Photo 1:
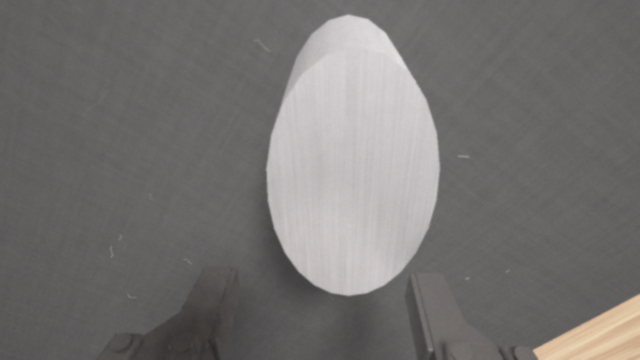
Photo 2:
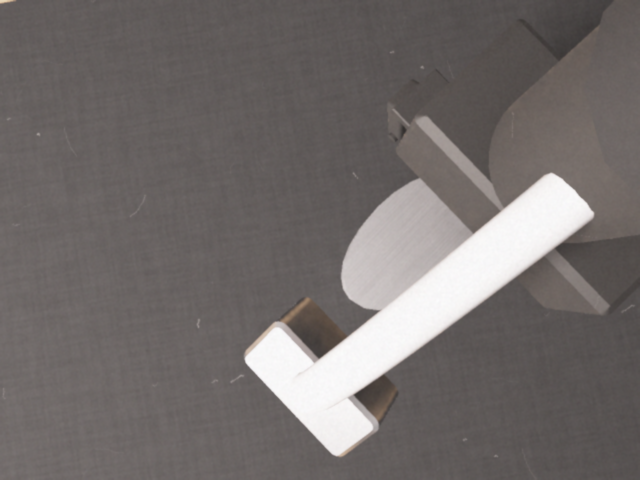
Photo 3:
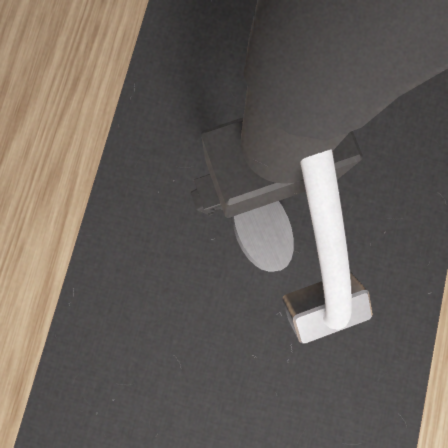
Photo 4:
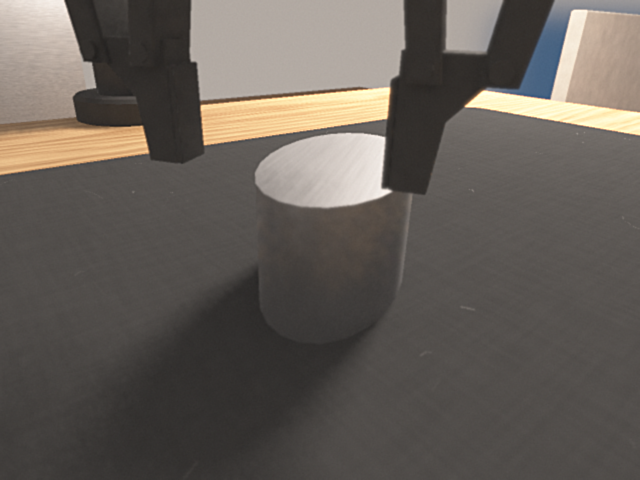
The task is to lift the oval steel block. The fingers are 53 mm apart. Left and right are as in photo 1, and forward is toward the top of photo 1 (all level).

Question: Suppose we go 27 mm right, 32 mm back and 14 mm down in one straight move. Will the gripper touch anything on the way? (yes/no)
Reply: no
